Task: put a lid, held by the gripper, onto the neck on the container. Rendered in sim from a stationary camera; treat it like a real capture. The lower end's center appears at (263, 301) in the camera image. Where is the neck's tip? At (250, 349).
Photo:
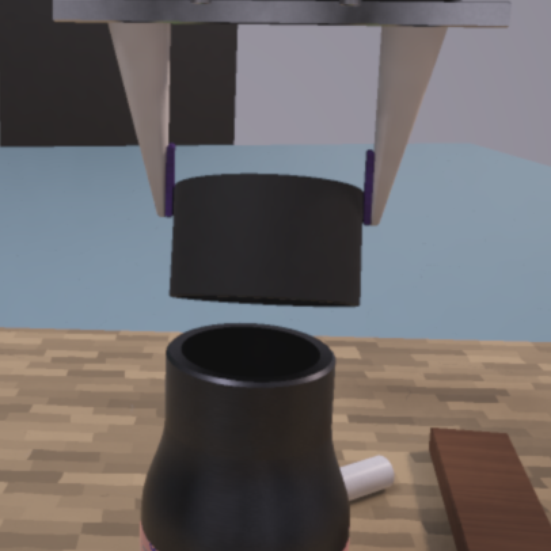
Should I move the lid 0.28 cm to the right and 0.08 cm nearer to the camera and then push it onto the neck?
Not yet. That move goes the wrong way. Swing the lid's top 20.2° nearer to the camera, pivoting on its lower end. Move the lid 0.28 cm to the left and 0.08 cm nearer to the camera. Then push it straight on.
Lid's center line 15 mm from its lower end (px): (265, 242)
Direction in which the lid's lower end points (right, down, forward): [-0.06, 0.99, -0.13]
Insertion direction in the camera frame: [-0.01, 0.98, 0.22]
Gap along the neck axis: 1.26 cm
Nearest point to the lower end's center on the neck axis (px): (251, 302)
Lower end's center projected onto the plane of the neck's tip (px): (261, 349)
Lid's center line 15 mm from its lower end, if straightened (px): (265, 243)
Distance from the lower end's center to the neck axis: 0.30 cm
